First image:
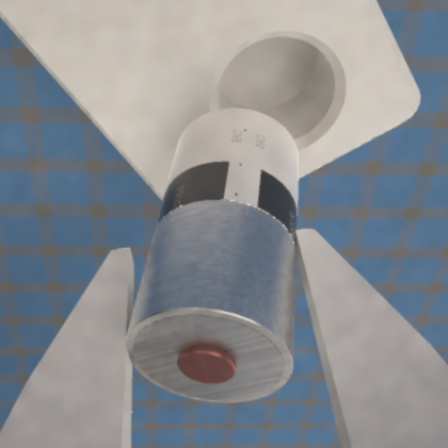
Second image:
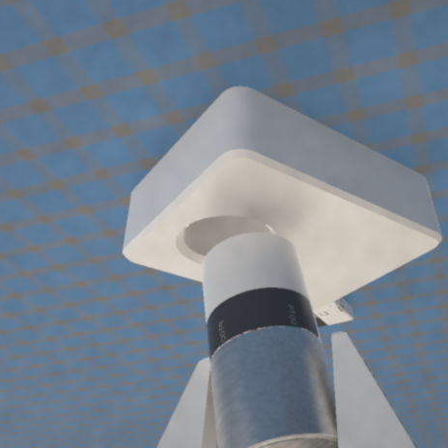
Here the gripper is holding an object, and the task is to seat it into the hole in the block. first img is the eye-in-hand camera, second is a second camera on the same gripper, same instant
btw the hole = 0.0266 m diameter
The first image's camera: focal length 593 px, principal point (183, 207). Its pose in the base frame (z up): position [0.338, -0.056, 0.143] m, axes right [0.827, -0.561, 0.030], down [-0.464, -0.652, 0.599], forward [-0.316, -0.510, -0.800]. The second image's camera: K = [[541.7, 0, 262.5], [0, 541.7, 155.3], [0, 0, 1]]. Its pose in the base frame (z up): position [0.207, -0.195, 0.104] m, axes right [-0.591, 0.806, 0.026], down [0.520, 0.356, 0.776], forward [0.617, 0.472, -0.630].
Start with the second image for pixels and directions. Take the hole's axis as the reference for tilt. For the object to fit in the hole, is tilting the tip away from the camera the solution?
No
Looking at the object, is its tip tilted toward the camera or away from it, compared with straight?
away
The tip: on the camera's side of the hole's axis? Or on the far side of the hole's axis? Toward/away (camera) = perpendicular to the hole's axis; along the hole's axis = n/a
camera's side
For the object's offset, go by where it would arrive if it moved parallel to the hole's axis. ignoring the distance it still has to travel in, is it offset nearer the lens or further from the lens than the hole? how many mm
nearer the lens, 11 mm
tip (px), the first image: (236, 157)
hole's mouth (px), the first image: (277, 97)
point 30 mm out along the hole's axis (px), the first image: (303, 171)
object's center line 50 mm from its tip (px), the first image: (207, 361)
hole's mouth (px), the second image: (227, 243)
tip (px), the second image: (250, 264)
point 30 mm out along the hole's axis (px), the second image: (226, 345)
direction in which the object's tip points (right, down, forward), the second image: [-0.16, -0.64, 0.75]
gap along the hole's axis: 12 mm
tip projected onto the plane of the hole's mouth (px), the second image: (249, 224)
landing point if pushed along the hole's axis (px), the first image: (231, 129)
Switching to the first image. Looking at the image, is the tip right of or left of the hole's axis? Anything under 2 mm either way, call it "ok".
left
